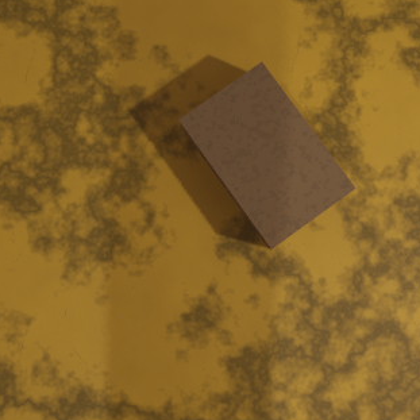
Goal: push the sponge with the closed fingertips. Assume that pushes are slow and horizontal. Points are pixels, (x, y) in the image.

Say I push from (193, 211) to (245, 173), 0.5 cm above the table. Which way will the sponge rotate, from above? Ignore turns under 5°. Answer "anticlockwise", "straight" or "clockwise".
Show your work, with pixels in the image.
In the image, it goes mostly right.
The center of mass is at (265, 157).
The push's line passes through the center of mass.
Pushing right, through the center of mass, slides it with almost no turn.
Answer: straight
